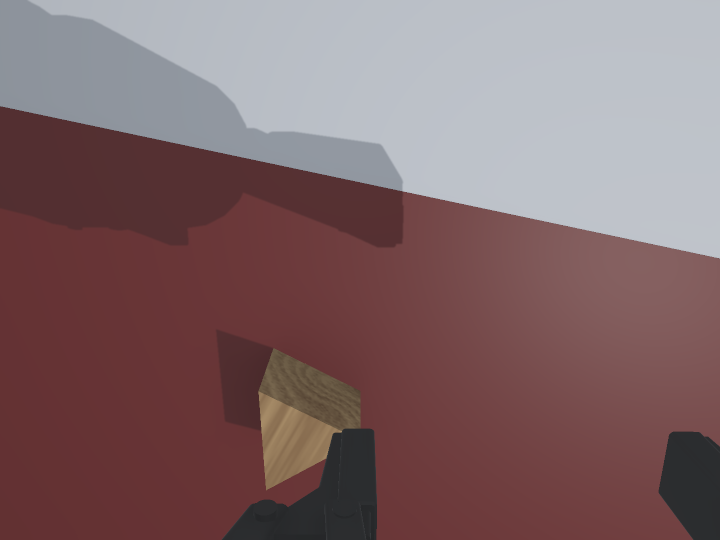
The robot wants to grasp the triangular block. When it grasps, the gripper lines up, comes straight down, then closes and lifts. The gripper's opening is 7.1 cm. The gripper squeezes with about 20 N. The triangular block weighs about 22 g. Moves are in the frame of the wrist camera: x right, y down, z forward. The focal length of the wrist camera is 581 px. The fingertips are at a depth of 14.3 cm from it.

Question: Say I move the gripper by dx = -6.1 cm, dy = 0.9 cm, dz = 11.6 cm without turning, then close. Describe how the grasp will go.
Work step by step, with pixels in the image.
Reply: Open fingertips: (231, 395) and (390, 396)
Their height above the table: 1.1 cm
Way in: clear.
The fingers overlap it by 2.9 cm from their tips.
Width at the pads: 3.9 cm
Once gripped, the pads press on it head-on.
Weight: about 22 g
Center of mass: (300, 415), 0.8 cm horizontally from the middle of where it's gripped
The pads can hold that.
Answer: It's held firmly, and lifts cleanly.

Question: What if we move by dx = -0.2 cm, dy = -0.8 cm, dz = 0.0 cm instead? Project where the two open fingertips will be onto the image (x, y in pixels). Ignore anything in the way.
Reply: (366, 429) and (655, 431)

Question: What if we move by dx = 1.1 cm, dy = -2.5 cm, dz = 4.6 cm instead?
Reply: (403, 335) and (621, 337)
